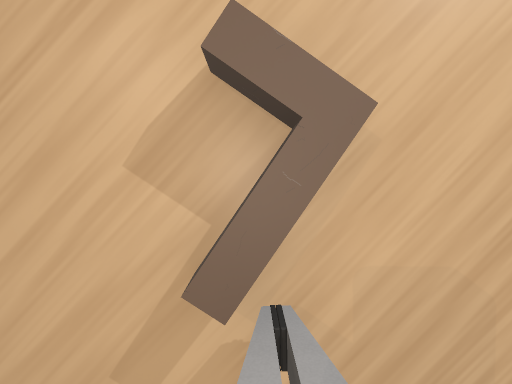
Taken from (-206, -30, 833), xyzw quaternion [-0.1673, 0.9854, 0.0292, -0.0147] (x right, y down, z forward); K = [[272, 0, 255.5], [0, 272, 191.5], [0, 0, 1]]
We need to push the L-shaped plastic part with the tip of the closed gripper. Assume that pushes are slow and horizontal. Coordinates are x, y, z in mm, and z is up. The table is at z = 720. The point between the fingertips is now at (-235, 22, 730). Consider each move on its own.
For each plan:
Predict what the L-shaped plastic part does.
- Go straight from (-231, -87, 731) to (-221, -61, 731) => It slides along with almost no turn.
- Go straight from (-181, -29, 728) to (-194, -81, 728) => It slides, and turns clockwise by about 25° (seen from above).
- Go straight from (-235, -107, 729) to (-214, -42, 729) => It slides along with almost no turn.
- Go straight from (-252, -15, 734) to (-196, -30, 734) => It slides, and turns clockwise by about 35° (seen from above).
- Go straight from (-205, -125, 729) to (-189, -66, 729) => It slides, and turns counterclockwise by about 15° (seen from above).
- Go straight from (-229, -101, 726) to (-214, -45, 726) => It slides along with almost no turn.
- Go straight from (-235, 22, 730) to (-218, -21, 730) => It slides, and turns clockwise by about 15° (seen from above).
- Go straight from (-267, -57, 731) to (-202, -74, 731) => It slides, and turns counterclockwise by about 35° (seen from above).
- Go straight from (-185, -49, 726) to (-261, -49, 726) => It slides, and turns clockwise by about 55° (seen from above).
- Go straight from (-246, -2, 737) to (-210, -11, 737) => It slides, and turns clockwise by about 20° (seen from above).
